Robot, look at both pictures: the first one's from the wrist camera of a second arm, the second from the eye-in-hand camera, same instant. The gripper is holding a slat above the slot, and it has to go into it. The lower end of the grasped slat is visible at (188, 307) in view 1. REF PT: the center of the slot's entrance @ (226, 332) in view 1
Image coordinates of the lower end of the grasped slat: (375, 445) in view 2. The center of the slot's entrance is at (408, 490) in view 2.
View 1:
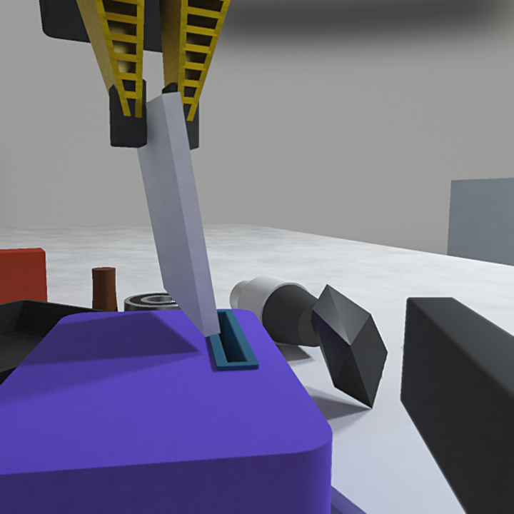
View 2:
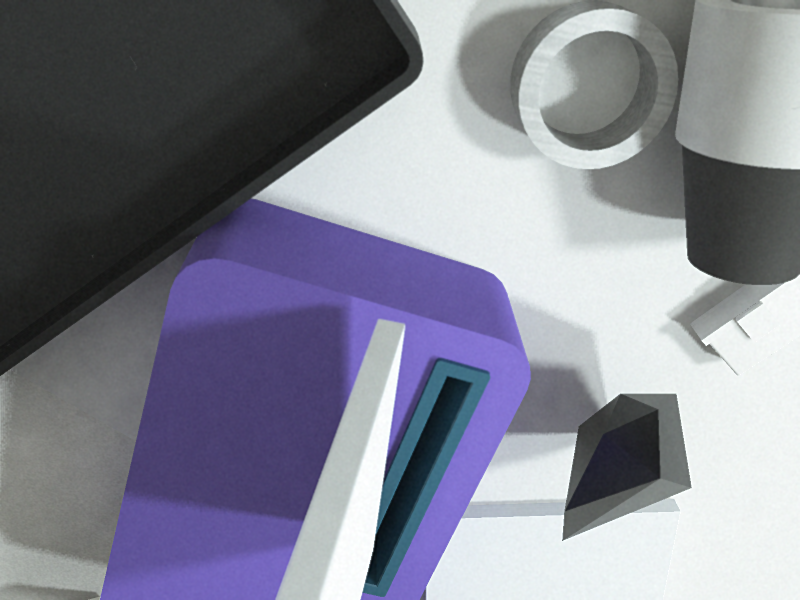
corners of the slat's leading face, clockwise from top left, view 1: (163, 288), (175, 285), (220, 333), (205, 337)
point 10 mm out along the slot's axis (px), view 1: (226, 302)
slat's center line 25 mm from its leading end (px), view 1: (175, 239)
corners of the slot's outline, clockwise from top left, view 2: (447, 376), (471, 383), (376, 586), (355, 581)
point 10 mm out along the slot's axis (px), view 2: (410, 523)
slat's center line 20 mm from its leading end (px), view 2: (354, 518)
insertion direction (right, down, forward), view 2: [-0.01, -0.48, 0.88]
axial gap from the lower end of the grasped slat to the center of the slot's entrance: 6 mm
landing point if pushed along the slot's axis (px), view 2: (375, 428)
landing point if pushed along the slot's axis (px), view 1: (188, 323)
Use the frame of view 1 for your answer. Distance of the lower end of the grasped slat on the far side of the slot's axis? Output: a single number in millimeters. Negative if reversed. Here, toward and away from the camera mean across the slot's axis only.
13
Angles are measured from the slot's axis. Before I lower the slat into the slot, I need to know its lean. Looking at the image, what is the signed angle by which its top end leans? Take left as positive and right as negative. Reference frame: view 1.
9.1°
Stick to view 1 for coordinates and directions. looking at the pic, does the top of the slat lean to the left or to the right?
left
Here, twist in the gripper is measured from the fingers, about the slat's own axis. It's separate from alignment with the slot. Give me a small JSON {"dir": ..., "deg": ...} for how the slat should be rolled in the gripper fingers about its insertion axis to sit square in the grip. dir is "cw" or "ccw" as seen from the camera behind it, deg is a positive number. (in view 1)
{"dir": "ccw", "deg": 3.7}
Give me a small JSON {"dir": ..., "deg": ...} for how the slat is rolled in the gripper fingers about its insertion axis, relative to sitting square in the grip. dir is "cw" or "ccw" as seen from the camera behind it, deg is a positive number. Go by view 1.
{"dir": "cw", "deg": 3.7}
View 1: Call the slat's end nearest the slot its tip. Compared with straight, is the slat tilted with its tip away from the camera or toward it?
It's tilted with its tip away from the camera.
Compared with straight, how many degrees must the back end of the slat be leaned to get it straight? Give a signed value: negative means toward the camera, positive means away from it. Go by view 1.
+6.8°
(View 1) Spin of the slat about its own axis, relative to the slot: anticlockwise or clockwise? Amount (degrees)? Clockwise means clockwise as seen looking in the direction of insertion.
anticlockwise, 12.2 deg
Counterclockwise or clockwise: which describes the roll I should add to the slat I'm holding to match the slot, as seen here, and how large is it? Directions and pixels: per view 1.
Clockwise, 12.2°.
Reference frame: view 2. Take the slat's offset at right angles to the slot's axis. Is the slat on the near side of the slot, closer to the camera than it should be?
Yes
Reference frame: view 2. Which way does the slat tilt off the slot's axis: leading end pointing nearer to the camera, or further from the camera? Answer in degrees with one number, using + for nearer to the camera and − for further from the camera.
2.6
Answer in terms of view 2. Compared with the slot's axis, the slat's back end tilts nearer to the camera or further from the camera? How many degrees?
further, 2.6 deg
